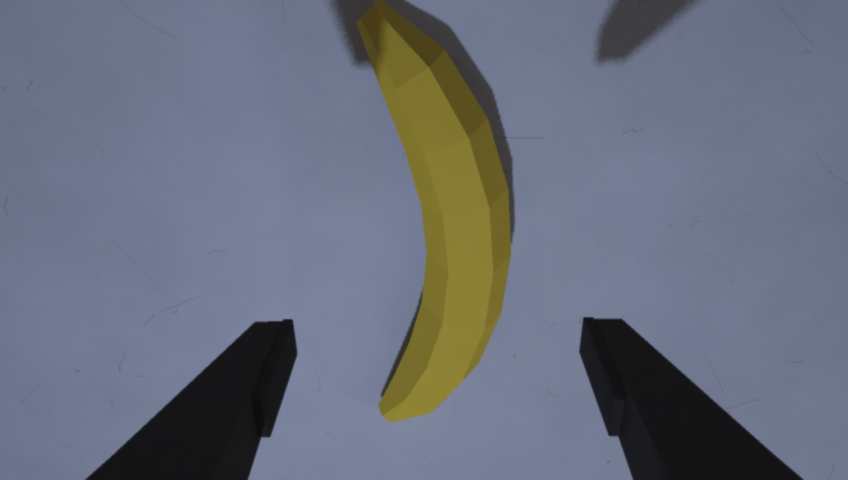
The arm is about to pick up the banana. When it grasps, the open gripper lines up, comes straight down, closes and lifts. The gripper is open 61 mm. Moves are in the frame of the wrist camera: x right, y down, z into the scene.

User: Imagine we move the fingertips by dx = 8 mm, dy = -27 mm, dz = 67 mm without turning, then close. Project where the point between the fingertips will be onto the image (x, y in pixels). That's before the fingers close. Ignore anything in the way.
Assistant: (456, 218)

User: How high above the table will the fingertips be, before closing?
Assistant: 15 mm

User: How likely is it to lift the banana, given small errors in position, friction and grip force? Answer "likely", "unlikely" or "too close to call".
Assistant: too close to call
